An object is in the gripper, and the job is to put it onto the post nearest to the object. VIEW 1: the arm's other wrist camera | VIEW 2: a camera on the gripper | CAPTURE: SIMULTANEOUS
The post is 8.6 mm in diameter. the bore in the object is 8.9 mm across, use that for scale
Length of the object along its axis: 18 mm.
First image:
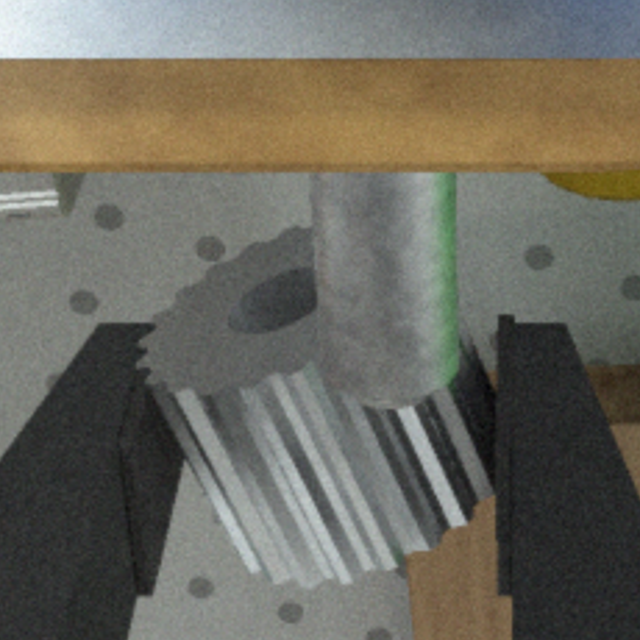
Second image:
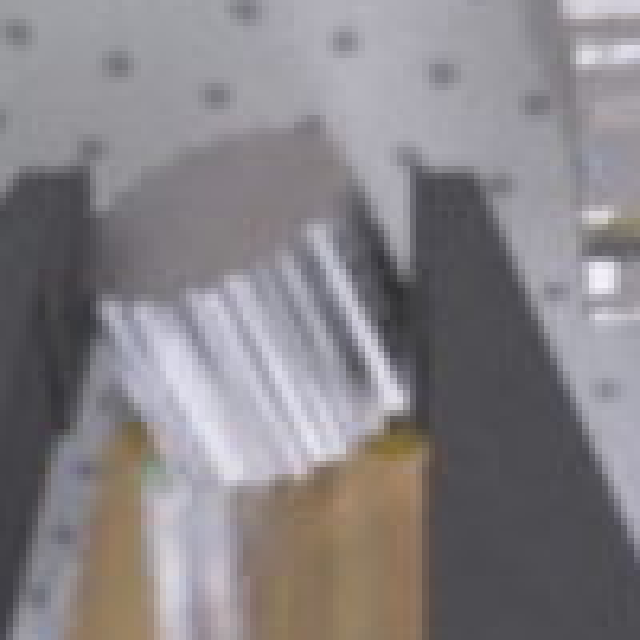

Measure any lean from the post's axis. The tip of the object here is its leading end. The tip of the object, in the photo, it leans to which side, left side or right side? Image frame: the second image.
right
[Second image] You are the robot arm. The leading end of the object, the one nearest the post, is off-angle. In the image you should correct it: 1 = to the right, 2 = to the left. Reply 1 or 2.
2
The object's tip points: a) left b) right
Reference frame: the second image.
b
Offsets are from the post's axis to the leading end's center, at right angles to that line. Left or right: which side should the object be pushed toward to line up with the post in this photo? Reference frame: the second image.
left
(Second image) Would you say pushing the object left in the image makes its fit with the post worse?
No
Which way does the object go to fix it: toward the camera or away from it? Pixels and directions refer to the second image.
Away from the camera, 5 mm.
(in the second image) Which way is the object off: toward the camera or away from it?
Toward the camera, 5 mm.
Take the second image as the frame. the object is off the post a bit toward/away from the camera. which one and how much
toward, 5 mm
